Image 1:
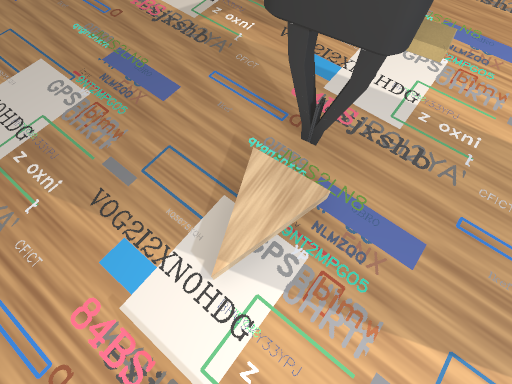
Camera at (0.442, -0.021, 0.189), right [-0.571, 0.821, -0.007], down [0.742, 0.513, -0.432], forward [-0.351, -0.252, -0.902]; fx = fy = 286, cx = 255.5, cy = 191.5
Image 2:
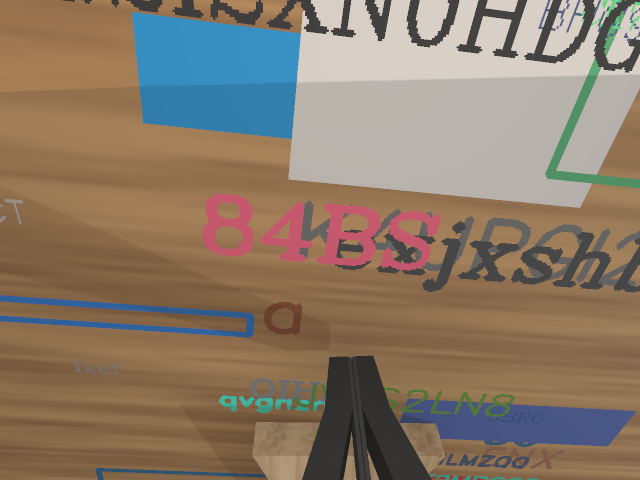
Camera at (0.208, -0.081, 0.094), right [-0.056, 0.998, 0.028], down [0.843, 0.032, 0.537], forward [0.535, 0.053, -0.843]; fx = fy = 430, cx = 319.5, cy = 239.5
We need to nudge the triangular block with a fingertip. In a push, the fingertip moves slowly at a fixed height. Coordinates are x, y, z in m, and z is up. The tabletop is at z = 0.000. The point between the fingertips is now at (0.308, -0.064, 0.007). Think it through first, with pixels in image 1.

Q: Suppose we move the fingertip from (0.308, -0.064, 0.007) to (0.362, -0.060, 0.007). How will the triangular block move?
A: Center of mass: (266, 204)
Path: (311, 137) to (277, 191)
Looking along the push, its line passes 0.002 m left of the center of mass.
That leaves almost no lever to turn it.
Answer: It slides along with almost no turn.
